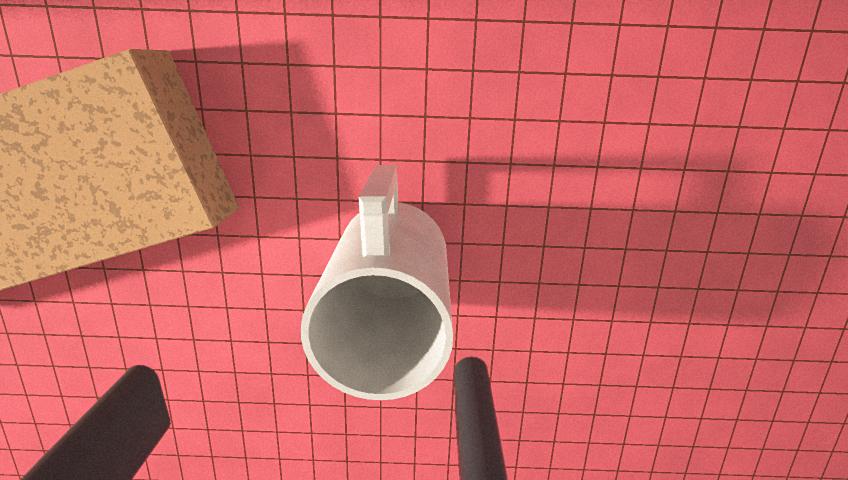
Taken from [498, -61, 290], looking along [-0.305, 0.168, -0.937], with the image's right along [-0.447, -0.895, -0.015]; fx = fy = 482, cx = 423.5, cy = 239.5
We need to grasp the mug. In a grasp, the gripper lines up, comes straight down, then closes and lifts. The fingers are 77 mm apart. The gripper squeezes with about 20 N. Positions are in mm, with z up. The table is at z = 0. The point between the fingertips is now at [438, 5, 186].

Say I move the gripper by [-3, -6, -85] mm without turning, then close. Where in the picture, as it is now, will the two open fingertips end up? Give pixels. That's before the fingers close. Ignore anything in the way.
[283, 269] and [461, 264]

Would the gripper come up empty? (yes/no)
yes

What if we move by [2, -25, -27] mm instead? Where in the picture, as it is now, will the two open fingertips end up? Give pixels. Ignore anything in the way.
[272, 306] and [523, 299]

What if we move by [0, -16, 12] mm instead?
[193, 406] and [518, 399]

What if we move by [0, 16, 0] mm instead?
[117, 420] and [399, 413]

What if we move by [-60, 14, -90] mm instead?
[314, 378] and [473, 374]
